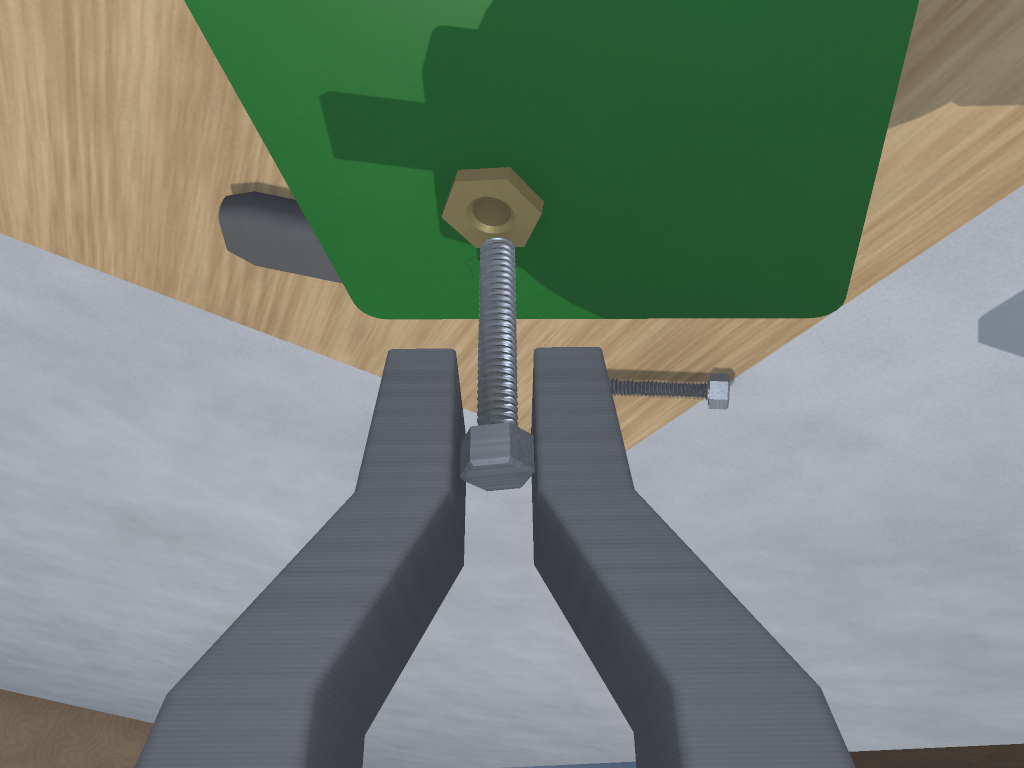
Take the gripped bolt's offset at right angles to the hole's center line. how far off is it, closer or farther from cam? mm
farther, 4.1 mm
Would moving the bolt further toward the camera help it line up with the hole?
Yes
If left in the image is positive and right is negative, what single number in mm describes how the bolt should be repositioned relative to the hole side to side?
+1.9 mm
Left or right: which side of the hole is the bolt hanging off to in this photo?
right
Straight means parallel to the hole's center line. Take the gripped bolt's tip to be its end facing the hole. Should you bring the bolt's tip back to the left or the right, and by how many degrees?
The right, 9°
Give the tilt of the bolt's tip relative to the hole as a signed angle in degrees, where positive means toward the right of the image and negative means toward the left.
-9°
